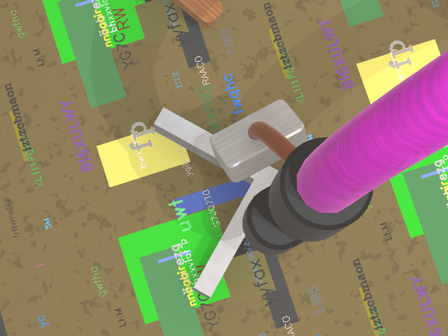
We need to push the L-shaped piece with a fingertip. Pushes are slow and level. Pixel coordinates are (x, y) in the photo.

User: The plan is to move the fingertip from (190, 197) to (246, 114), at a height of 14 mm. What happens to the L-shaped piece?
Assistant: It slides, and turns clockwise by about 25° (seen from above).
